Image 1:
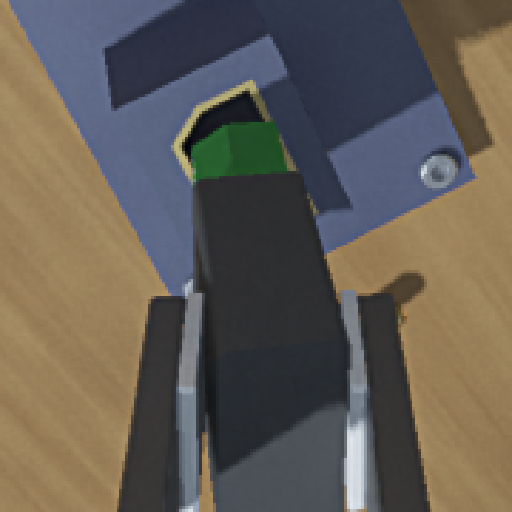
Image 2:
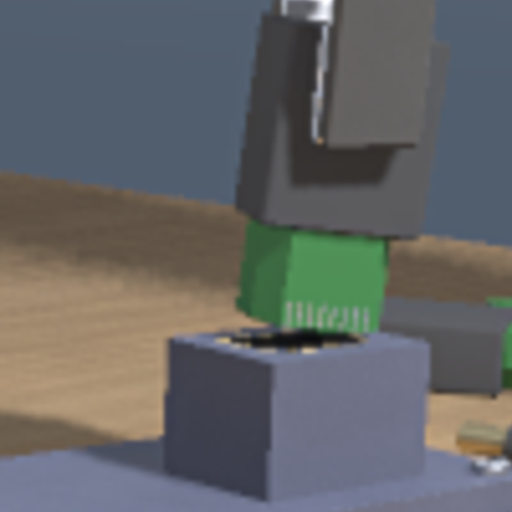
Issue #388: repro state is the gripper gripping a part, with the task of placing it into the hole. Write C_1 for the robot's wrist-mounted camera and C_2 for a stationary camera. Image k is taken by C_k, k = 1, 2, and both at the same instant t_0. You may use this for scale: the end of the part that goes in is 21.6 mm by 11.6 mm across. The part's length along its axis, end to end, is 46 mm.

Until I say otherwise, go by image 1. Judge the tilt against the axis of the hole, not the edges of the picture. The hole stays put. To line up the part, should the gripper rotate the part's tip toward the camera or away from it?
Rotate the tip 5° away from the camera.
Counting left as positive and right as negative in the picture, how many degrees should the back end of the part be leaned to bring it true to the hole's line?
-4°
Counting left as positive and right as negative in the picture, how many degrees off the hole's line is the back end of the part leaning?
4°
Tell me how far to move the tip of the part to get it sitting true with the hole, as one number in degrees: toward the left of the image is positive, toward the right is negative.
4°
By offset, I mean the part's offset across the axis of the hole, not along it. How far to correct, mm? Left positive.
-1.8 mm
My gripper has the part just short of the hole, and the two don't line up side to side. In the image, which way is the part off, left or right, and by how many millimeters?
Left, 1.8 mm
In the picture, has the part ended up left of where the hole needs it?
Yes
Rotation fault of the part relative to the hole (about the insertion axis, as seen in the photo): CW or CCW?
CW
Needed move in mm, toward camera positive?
0.8 mm
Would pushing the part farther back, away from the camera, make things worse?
Yes
